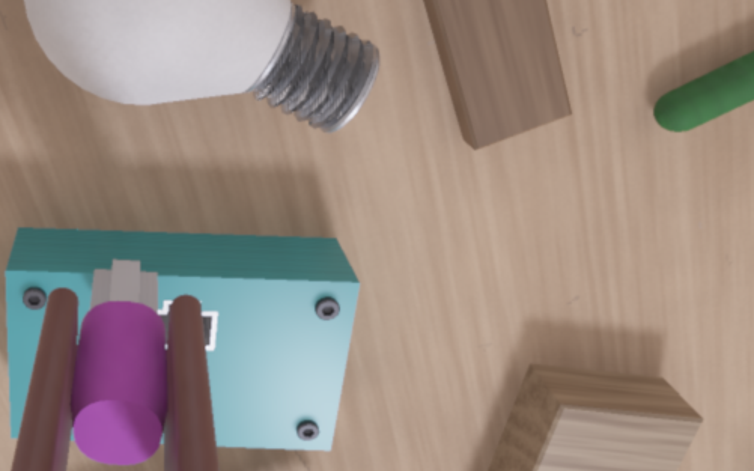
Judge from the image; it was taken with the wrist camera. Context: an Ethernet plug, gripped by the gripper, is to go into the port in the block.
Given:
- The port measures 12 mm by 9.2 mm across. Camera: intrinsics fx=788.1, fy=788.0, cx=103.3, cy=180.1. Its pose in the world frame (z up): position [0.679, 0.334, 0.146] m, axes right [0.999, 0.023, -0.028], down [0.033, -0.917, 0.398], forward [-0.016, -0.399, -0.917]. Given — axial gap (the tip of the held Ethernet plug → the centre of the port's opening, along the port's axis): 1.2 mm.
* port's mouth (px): (180, 329)
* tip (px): (125, 285)
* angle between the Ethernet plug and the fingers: 0 degrees
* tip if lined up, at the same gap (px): (180, 333)
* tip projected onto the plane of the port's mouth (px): (125, 282)

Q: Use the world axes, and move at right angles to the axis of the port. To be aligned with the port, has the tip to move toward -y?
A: yes

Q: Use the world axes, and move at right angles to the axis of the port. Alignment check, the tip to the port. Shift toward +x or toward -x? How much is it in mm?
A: +x, 11.0 mm

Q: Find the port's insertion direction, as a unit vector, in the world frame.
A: [0.00, 0.00, -1.00]

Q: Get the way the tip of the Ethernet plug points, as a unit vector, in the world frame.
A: [0.02, 0.01, -1.00]

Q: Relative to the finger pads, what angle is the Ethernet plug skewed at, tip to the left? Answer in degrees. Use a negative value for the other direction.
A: 0

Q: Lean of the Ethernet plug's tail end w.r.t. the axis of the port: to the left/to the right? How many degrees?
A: left, 1 degree

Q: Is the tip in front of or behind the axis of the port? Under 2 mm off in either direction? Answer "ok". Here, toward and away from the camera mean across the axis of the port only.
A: in front

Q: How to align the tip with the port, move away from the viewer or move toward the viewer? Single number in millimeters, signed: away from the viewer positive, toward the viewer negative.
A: +11.2
